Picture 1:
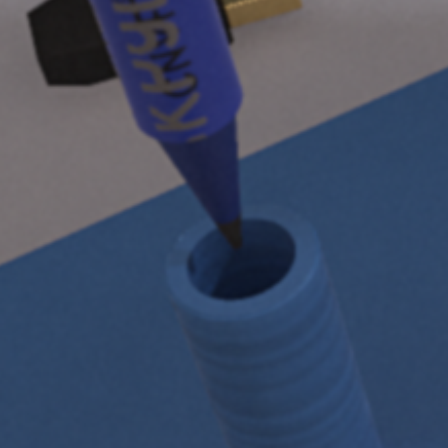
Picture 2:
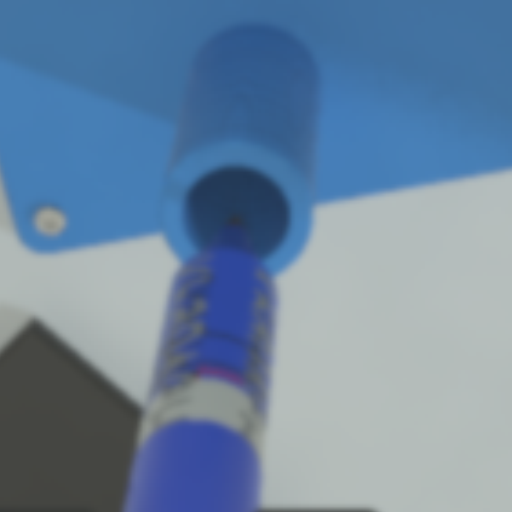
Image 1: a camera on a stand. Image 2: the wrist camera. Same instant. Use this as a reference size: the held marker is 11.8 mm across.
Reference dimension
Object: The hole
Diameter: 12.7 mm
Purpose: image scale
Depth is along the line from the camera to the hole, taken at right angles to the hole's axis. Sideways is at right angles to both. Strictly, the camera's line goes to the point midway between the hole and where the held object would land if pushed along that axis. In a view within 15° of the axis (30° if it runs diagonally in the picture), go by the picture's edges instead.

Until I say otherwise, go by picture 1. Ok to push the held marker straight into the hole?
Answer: Yes. It's lined up and straight, so slide it straight in.
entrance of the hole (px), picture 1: (241, 258)
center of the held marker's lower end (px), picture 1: (237, 245)
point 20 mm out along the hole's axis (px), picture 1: (198, 134)
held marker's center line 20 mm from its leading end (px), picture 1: (193, 119)
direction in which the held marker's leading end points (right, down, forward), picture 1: [0.10, 0.67, 0.74]
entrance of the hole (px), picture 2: (236, 216)
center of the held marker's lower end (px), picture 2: (235, 220)
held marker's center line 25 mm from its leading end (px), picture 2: (222, 309)
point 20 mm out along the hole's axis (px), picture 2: (226, 286)
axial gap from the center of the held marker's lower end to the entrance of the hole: 0.0019 m
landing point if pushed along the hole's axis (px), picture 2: (236, 214)
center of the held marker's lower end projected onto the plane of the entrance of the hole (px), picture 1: (240, 257)
